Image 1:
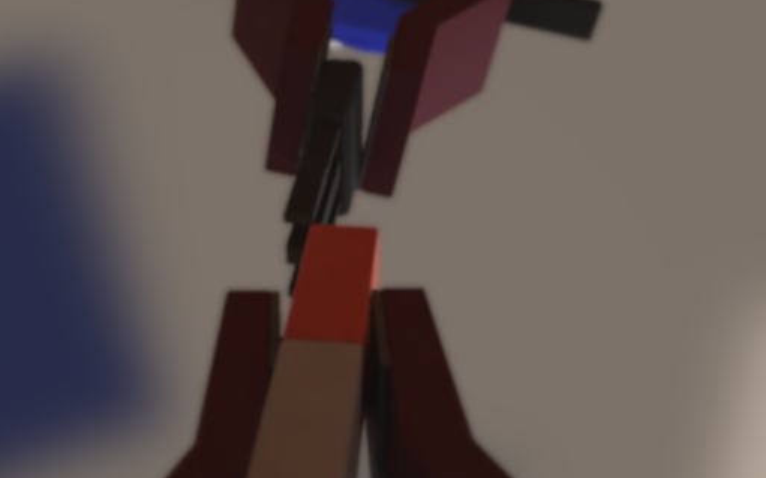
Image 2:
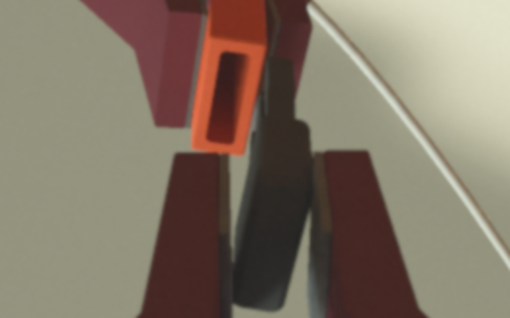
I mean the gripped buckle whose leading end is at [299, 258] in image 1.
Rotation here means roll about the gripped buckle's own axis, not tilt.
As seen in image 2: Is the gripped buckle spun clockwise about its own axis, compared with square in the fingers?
Yes
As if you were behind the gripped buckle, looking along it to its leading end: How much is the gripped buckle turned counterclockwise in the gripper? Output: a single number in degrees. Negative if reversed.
-11.2
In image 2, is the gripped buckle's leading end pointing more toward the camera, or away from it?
Away
